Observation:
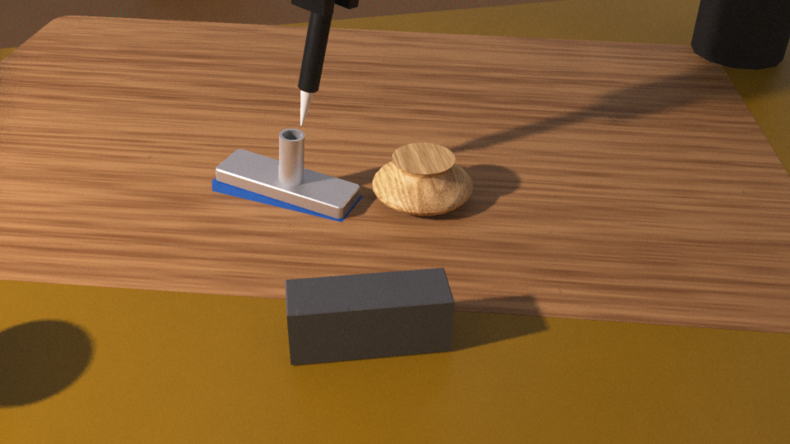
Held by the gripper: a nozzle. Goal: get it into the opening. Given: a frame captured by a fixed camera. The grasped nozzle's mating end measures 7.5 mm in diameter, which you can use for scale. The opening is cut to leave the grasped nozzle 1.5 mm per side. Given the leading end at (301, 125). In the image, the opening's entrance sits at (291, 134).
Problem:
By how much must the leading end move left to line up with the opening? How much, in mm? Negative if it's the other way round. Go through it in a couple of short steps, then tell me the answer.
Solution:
Leading end at (301, 125), opening at (291, 134)
Gap along the axis ≈ 2.5 mm
Pushed straight in, it lands at (301, 129)
Its miss has a component of 9.3 px right
Scale that way ≈ 1.83 px/mm
Offset = 9.3 / 1.83 = 5.1 mm
Final answer: 5.1

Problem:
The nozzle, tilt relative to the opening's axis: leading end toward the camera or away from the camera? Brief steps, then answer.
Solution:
Leading end at (301, 125)
50 mm back along its center line: (317, 37)
If it were straight, that would be at (303, 40)
The difference has a component of 5.8 px away from the camera
At about 0.79 px/mm, that's 5.8 / 0.79 = 7.3 mm
Its back end leans asin(7.3 / 50) = 8° that way, so its leading end points toward the camera
Final answer: toward

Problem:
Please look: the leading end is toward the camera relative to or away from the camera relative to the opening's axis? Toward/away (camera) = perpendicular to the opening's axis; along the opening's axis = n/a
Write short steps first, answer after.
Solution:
Leading end at (301, 125), opening at (291, 134)
Gap along the axis ≈ 2.5 mm
Pushed straight in, it lands at (301, 129)
Its miss has a component of 6.1 px away from the camera
Scale that way ≈ 0.92 px/mm
Offset = 6.1 / 0.92 = 6.6 mm
Final answer: away

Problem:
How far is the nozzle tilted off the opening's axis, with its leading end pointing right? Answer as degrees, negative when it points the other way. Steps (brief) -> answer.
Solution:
Leading end at (301, 125)
50 mm back along its center line: (317, 37)
If it were straight, that would be at (303, 40)
The difference has a component of 13.6 px right
At about 1.93 px/mm, that's 13.6 / 1.93 = 7.0 mm
Its back end leans asin(7.0 / 50) = 8° that way, so its leading end points left
Final answer: -8

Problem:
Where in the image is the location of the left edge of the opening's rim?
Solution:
(282, 134)

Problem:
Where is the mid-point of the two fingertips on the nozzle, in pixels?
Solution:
(324, 5)

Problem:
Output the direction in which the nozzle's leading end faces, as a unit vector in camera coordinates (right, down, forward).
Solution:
[-0.22, 0.87, 0.44]
